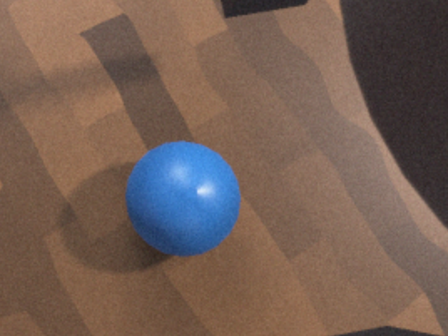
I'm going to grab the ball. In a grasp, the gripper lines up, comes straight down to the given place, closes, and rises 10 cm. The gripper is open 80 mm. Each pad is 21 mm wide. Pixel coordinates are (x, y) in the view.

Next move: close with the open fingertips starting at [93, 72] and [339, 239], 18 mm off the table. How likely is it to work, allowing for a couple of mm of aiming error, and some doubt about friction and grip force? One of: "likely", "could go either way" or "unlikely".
could go either way
